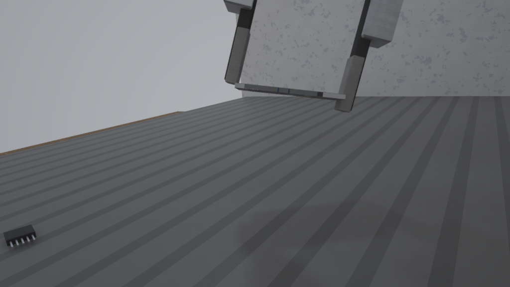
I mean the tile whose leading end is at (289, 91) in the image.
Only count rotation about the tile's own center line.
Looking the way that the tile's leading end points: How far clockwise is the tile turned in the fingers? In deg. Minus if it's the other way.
8
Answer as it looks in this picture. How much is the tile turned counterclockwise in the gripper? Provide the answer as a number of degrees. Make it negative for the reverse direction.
8
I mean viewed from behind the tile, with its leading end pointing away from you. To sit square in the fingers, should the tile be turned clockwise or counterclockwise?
counterclockwise
